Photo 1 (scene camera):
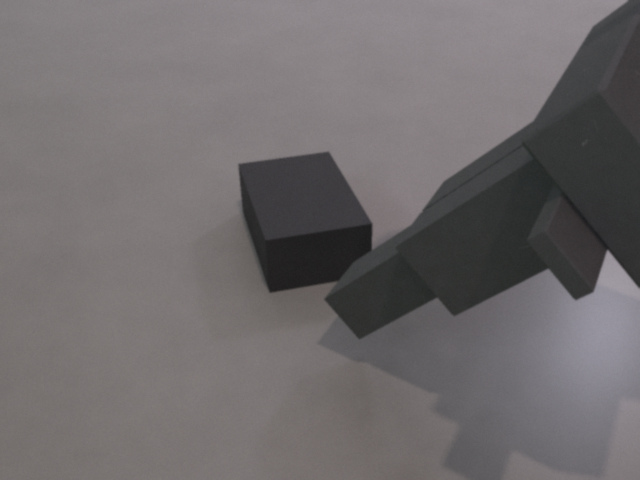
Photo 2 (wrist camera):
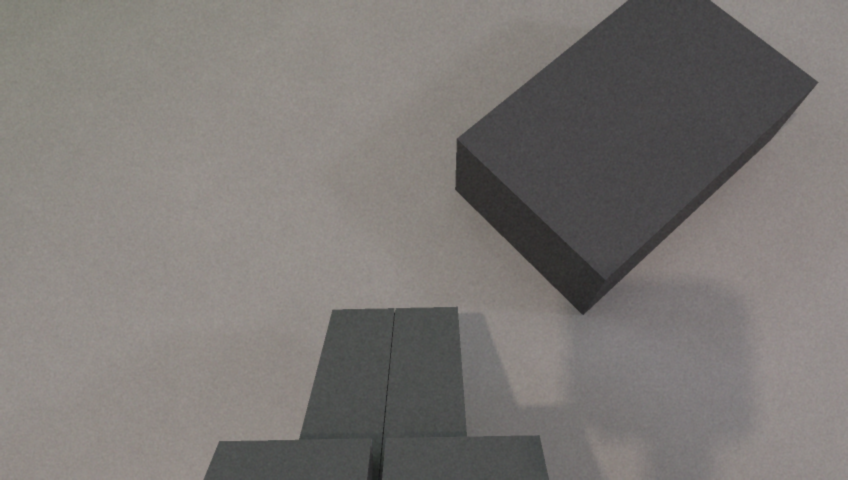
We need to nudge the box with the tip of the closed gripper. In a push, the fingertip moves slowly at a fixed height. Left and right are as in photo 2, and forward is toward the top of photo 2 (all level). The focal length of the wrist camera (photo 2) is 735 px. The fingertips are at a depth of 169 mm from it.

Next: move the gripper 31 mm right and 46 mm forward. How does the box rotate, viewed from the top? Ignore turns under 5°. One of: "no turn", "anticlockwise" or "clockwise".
clockwise

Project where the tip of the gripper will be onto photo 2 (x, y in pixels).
(522, 168)

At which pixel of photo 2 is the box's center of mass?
(625, 139)

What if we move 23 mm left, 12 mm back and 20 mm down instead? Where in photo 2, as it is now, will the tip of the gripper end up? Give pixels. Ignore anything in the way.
(310, 415)

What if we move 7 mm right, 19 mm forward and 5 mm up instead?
(424, 263)

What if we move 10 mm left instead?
(354, 348)

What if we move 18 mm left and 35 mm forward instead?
(324, 211)

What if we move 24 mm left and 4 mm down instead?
(295, 352)
